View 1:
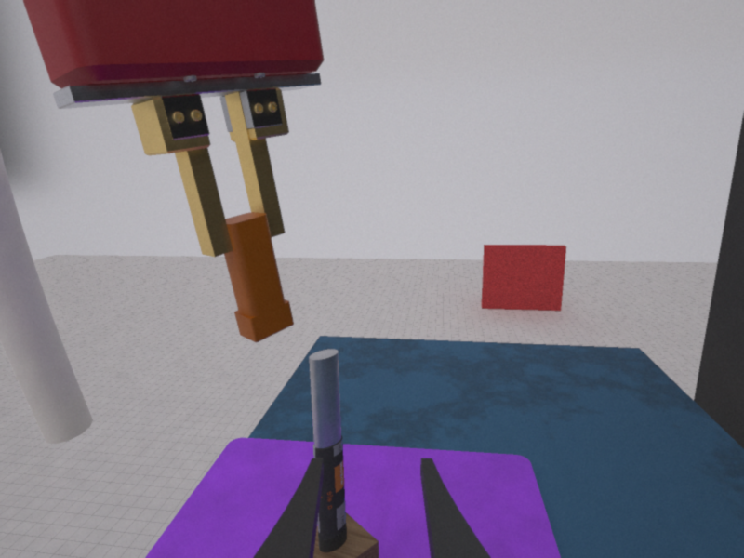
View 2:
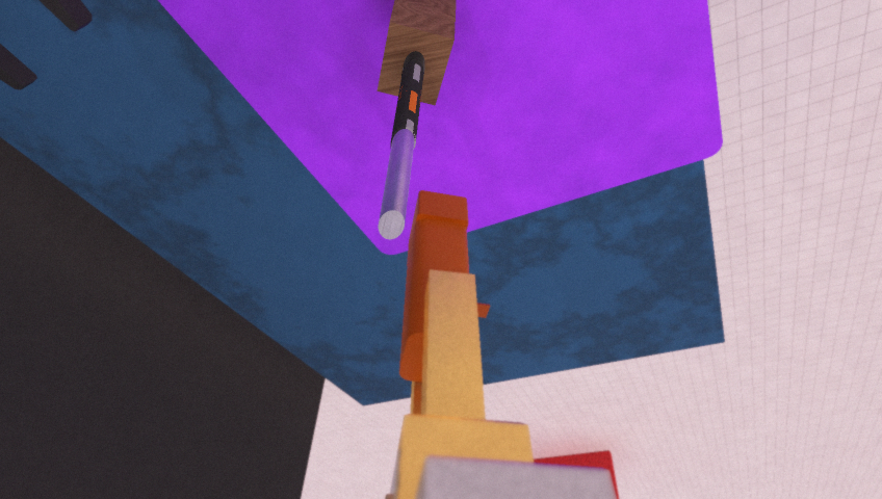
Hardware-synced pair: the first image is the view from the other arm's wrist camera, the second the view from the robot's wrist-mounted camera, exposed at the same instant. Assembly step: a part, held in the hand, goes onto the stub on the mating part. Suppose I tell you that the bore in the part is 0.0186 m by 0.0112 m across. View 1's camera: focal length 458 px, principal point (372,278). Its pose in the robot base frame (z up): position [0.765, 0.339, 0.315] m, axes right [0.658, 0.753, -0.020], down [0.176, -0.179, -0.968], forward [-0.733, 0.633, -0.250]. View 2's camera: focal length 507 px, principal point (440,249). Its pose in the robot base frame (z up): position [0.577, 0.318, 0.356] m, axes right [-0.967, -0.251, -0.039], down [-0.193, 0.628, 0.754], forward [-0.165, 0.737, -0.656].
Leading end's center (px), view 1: (267,329)
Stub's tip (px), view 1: (323,354)
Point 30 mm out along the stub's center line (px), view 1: (321,304)
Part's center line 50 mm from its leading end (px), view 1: (246,241)
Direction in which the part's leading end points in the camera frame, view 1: [0.13, 0.93, 0.34]
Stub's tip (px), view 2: (391,225)
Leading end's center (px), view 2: (436,220)
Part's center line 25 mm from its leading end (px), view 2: (436,267)
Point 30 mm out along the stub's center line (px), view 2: (383,281)
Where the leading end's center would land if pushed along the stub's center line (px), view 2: (438,187)
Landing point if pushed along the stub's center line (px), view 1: (269,360)
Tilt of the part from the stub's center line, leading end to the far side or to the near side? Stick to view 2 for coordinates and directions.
Far side
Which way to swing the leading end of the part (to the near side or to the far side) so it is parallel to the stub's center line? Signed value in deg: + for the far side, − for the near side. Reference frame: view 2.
-8
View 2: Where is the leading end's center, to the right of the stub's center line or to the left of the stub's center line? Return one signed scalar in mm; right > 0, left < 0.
18
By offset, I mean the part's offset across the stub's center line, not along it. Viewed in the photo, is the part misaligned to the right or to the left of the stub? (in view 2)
Right
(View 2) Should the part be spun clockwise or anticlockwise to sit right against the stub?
clockwise
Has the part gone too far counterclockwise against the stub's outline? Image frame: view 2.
Yes
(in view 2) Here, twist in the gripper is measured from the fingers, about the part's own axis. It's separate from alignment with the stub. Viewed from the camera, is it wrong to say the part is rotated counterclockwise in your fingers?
Yes
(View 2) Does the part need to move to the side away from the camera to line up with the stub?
Yes
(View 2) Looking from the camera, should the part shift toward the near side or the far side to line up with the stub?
Far side
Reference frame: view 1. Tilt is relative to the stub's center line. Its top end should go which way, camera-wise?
Away from the camera.
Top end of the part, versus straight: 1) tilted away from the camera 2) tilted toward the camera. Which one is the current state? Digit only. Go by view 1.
2
